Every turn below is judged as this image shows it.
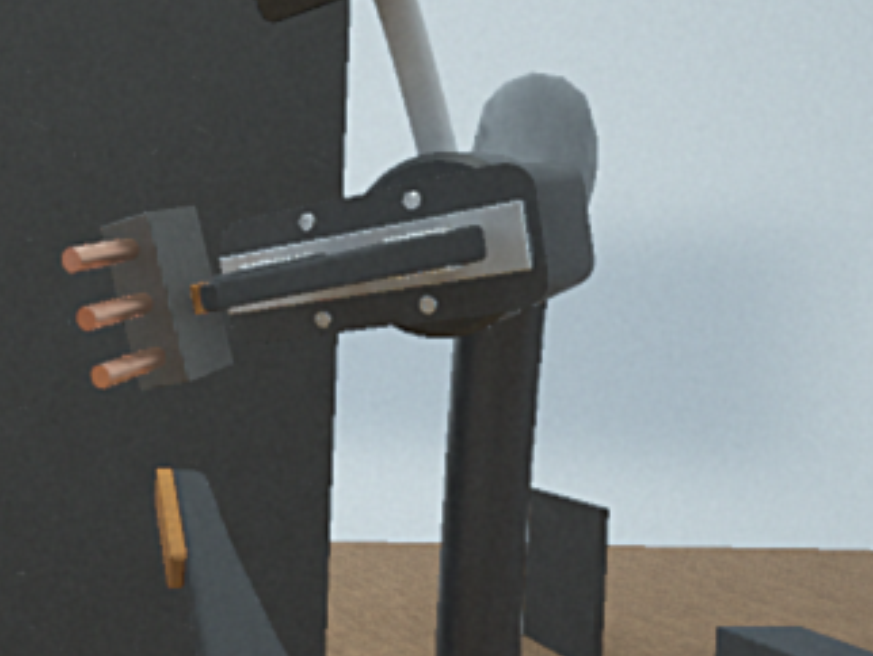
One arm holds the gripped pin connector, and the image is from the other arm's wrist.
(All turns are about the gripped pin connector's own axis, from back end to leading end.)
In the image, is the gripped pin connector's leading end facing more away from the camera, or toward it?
toward
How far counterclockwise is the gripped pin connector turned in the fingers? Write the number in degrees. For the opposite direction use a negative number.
3.5
